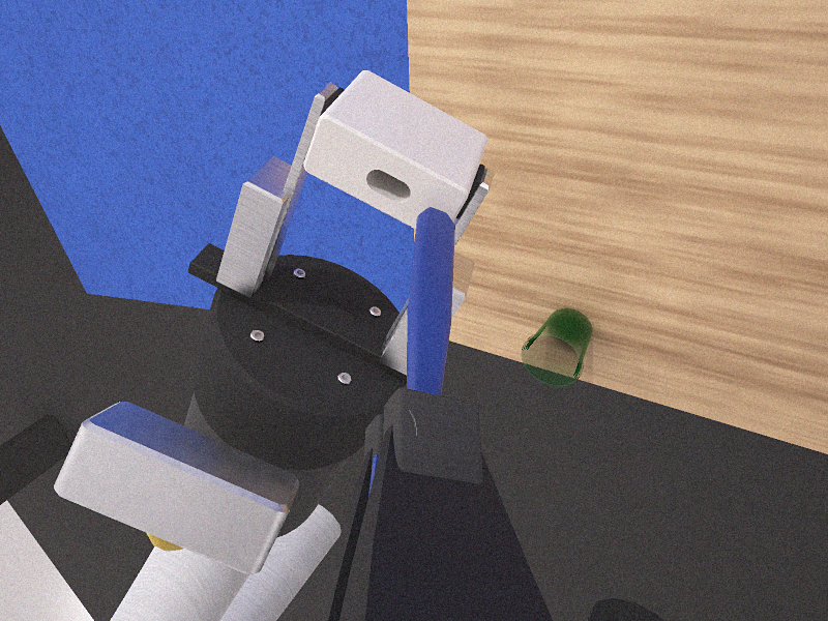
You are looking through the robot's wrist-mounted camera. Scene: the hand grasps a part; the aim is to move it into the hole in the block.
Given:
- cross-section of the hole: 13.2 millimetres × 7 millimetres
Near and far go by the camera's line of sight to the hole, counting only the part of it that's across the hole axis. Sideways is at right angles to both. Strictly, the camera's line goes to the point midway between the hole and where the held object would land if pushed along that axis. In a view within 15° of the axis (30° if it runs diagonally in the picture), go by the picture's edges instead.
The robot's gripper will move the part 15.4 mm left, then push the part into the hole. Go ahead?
No. Swing the part's tail end 12.8 degrees left and 4.7 degrees towards the camera, pivoting on its leading end. Then make that move, and slide it straight in.
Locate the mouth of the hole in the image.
[388, 186]
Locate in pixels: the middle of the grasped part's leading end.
[436, 213]
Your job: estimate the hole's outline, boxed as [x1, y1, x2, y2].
[366, 169, 410, 202]
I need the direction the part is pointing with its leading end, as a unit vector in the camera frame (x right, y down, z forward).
[0.06, -0.76, 0.64]
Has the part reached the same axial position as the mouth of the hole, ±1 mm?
yes
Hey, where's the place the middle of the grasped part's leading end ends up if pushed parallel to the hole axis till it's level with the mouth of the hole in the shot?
[437, 211]
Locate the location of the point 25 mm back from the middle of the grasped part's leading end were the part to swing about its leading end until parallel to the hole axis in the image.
[415, 264]
